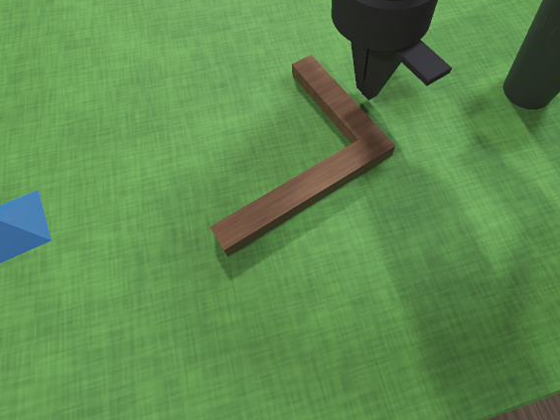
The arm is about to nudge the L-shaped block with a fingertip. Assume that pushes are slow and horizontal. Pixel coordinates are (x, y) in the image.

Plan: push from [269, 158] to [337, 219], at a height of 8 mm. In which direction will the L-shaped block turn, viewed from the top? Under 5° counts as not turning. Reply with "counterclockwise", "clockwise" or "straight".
counterclockwise
